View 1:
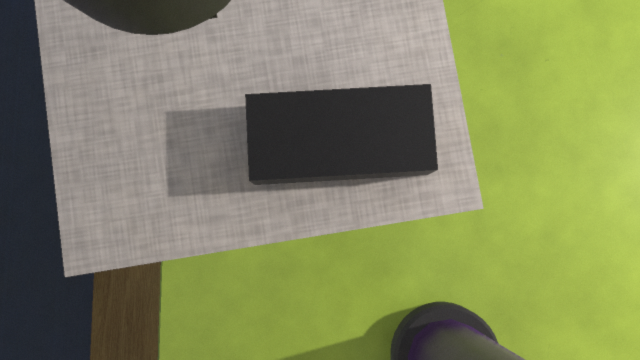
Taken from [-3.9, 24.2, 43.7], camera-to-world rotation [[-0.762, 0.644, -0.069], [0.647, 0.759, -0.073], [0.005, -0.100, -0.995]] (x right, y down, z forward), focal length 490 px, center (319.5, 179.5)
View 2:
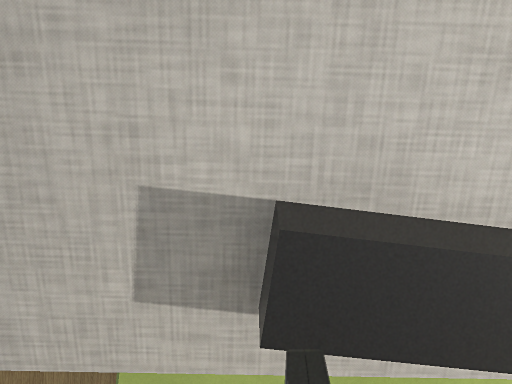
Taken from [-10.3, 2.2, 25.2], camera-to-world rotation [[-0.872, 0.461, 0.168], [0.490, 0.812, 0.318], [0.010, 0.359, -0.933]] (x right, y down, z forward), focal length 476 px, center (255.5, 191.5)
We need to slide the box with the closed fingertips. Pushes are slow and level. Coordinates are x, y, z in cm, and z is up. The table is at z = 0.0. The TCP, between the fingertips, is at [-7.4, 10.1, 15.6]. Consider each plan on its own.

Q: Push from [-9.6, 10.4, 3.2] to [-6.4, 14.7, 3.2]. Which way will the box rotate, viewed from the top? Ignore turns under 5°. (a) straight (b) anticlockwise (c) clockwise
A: b

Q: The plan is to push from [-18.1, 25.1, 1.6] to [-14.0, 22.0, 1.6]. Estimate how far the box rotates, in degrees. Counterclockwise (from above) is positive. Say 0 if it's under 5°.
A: 0

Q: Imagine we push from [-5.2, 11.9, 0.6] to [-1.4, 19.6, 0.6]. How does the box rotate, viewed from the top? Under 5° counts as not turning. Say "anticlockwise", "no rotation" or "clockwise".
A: anticlockwise
